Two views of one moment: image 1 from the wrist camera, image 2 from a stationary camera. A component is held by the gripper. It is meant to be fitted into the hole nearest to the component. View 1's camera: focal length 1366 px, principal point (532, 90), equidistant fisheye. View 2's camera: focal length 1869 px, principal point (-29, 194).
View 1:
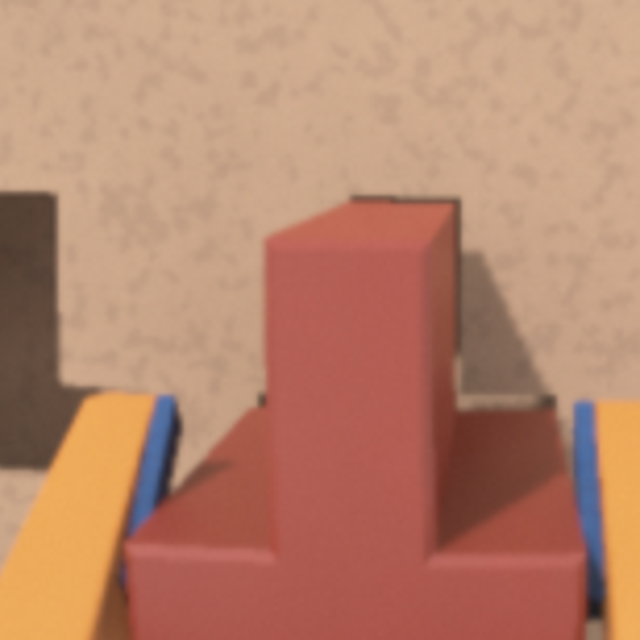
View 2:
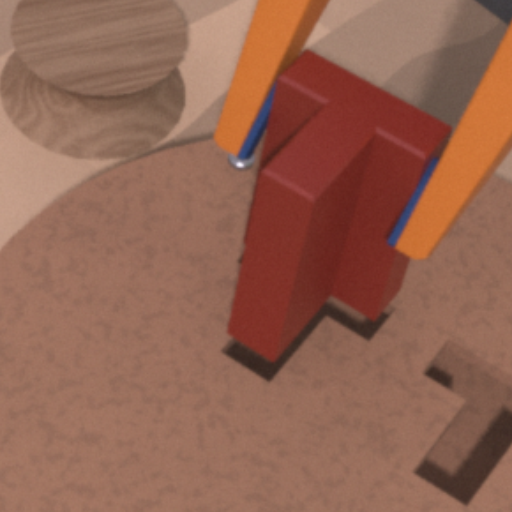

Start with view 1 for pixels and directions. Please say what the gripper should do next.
It's lined up and straight, so push it straight in.
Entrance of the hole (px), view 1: (406, 347)
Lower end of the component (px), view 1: (401, 355)
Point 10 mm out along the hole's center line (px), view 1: (399, 361)
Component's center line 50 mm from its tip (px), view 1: (355, 461)
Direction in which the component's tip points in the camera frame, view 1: [-0.03, 0.03, 1.00]
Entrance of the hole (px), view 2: (288, 316)
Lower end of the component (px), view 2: (292, 300)
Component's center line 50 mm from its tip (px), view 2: (330, 148)
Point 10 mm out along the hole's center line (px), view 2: (295, 289)
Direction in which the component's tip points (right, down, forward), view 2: [-0.02, 0.64, 0.77]
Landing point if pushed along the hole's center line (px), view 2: (288, 316)
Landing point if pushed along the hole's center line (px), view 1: (405, 347)
